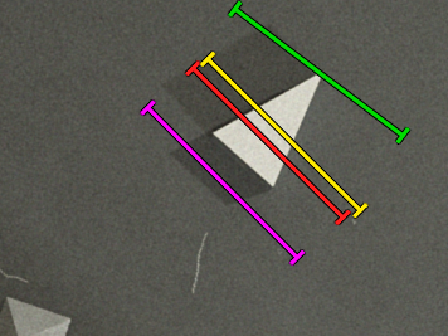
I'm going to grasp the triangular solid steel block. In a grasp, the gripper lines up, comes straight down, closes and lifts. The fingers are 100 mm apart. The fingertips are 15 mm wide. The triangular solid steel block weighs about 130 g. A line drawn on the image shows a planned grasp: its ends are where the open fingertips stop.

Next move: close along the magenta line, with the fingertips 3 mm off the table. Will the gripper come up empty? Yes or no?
Yes
